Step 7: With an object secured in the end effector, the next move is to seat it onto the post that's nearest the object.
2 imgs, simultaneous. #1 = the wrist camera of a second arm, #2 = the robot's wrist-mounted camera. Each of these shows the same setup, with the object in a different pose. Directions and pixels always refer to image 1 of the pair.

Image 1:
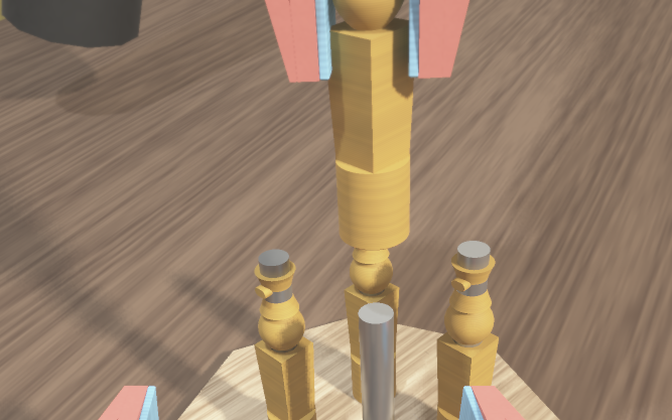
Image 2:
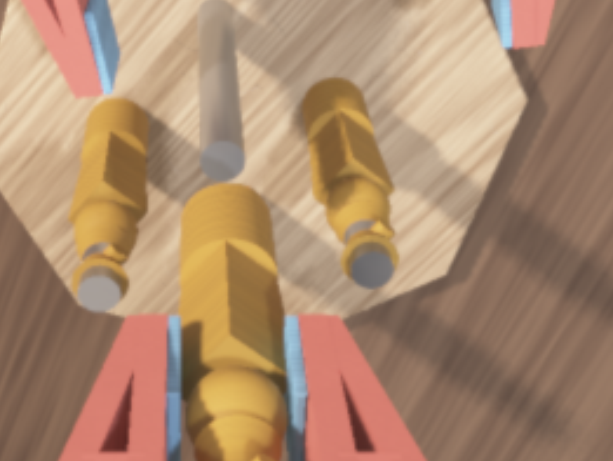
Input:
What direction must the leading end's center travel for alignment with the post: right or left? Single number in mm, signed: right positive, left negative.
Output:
0.0
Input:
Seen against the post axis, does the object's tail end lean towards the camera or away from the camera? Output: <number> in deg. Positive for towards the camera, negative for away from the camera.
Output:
0
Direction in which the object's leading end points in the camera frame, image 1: [0.09, 0.81, 0.58]
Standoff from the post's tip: 18.5 mm

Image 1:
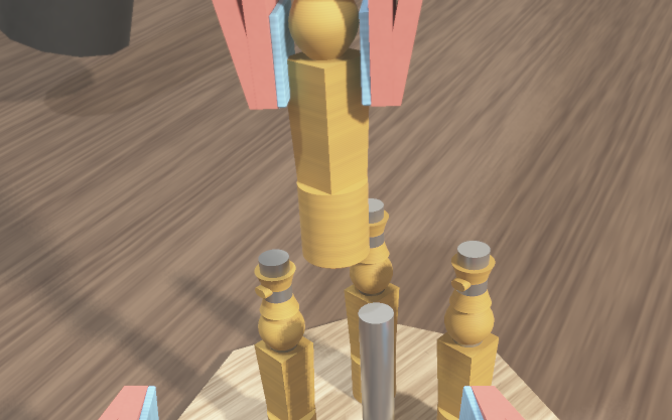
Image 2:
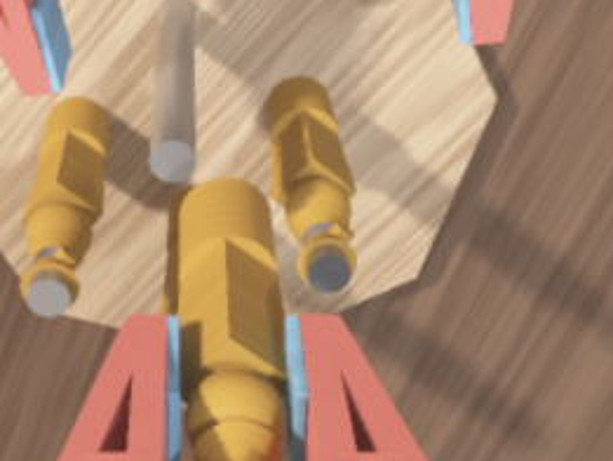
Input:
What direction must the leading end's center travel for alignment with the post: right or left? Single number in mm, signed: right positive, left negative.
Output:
7.3
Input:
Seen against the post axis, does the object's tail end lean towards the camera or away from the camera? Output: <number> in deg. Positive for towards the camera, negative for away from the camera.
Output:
-2
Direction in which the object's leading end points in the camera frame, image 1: [0.08, 0.83, 0.55]
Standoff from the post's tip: 13.2 mm

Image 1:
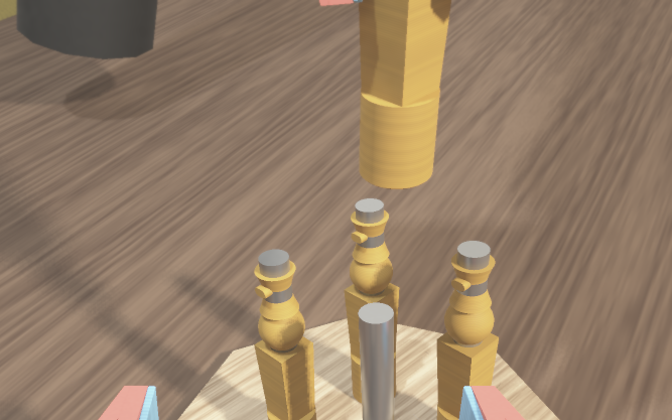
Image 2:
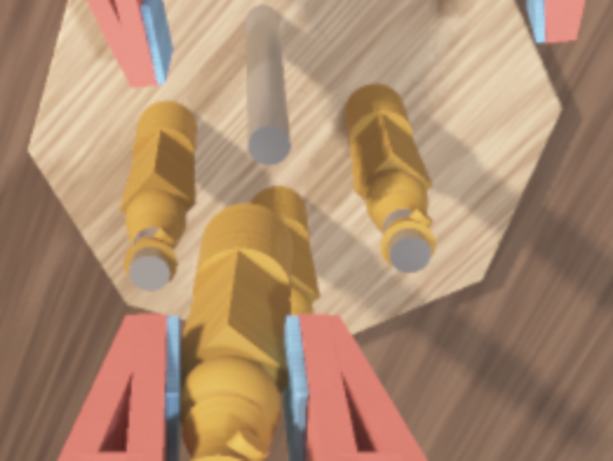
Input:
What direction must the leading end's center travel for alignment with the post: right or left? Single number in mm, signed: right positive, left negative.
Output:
-3.9
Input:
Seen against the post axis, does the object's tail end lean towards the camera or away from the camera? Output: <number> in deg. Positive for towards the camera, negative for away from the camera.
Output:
4
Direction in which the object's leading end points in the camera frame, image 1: [0.05, 0.76, 0.65]
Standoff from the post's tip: 30.1 mm

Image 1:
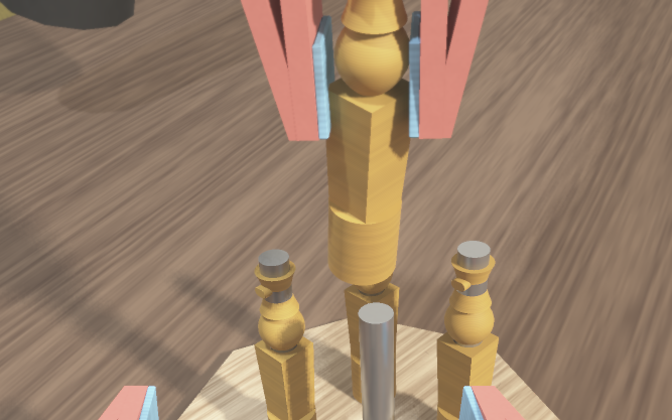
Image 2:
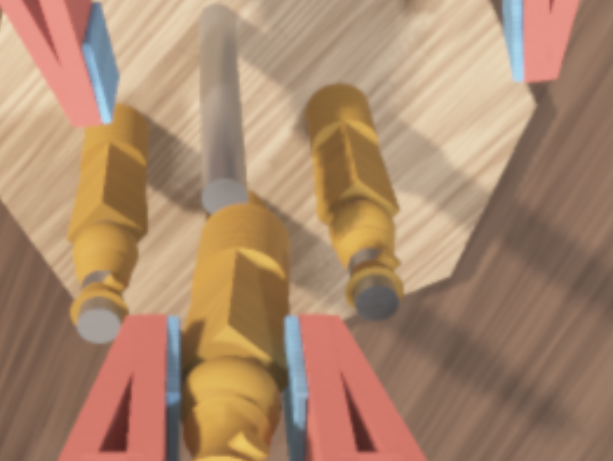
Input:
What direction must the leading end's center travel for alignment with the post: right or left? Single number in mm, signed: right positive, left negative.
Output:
2.5
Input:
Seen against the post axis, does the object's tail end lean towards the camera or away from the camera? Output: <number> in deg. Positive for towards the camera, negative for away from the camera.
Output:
11
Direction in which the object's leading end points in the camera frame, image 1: [0.04, 0.69, 0.73]
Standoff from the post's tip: 11.9 mm
